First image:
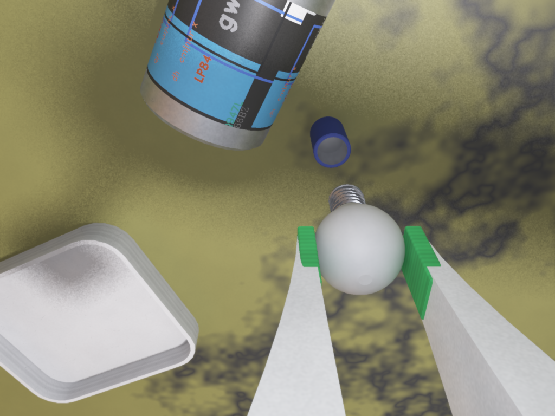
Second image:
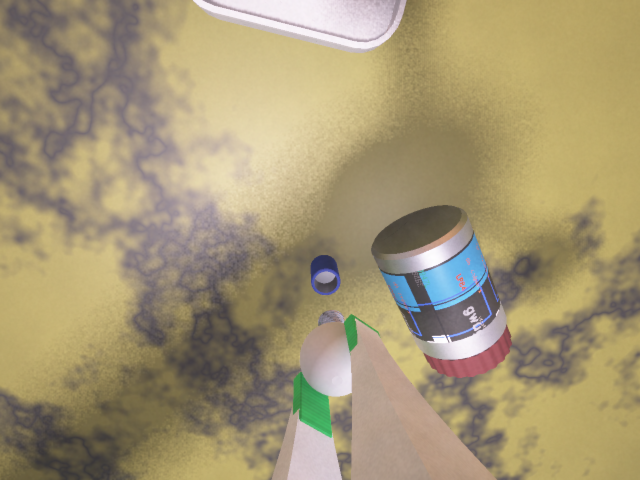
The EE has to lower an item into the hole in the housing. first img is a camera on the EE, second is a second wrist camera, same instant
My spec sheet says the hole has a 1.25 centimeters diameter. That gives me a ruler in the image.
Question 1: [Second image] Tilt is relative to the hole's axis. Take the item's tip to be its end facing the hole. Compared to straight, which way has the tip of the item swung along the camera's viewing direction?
Away from the camera
